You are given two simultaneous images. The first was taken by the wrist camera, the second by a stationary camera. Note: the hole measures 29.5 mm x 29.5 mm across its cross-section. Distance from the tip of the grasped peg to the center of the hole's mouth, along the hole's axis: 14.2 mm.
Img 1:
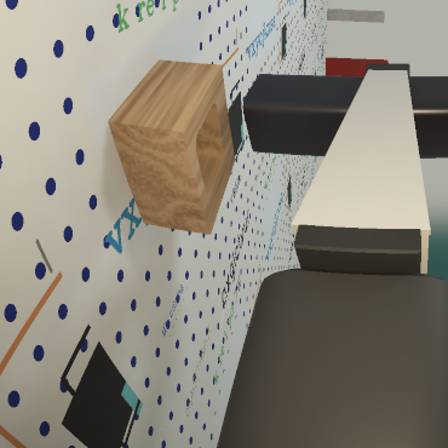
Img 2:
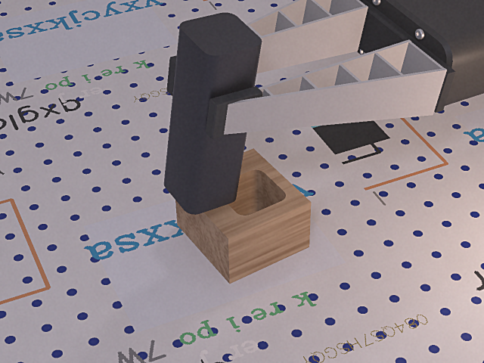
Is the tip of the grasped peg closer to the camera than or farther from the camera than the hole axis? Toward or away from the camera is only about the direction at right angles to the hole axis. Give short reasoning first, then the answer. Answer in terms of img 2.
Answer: Img 2: leading end at x=200, y=190, hole at x=250, y=192
Img 1: leading end at x=257, y=112, hole at x=210, y=147
Let g be the gap along the axis, d the offset away from img 2's camera, and s the offset to the right in img 2
s ≈ -25.4 mm
In img 2 it looks 1.1 mm out along the axis: 0.77 g + 0.64 d + 0.02 s = 1.1
In img 1 it looks -18.3 mm across the axis (down is positive): 0.99 d + 0.16 s = -18.3
Solving: g = 14.0 mm, d = -14.4 mm
=> Closer

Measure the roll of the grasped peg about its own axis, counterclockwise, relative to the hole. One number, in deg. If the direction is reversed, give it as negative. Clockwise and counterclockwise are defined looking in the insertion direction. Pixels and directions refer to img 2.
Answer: 1

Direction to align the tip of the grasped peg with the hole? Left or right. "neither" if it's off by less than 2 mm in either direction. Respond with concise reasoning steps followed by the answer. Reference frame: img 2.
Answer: Leading end at x=200, y=190, hole at x=250, y=192
Gap along the axis ≈ 14.2 mm
Pushed straight in, it lands at x=201, y=212
Its miss has a component of 49.9 px left
Scale that way ≈ 1.96 px/mm
Offset = 49.9 / 1.96 = 25.5 mm
=> Right

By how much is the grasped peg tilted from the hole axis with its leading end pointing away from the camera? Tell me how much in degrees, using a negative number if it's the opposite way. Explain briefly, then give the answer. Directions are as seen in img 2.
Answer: Leading end at x=200, y=190
50 mm back along its center line: x=210, y=109
If it were straight, that would be at x=195, y=107
The difference has a component of 1.3 px closer to the camera
At about 1.25 px/mm, that's 1.3 / 1.25 = 1.0 mm
Its rear end leans asin(1.0 / 50) = 1° that way, so its leading end points farther from the camera
=> 1

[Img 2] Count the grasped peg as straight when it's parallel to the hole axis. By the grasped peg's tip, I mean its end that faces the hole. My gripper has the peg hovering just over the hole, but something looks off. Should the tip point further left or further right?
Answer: Further right.

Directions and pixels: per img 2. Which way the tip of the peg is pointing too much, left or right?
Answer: It points too much to the left.
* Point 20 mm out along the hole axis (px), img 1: x=257, y=152
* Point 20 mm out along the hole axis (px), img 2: x=250, y=161
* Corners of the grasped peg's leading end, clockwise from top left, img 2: x=159, y=180, x=209, y=165, x=240, y=200, x=189, y=217
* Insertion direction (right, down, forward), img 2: [0.01, 0.77, 0.64]
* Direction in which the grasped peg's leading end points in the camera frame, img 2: [-0.13, 0.76, 0.64]
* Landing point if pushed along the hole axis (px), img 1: x=228, y=110
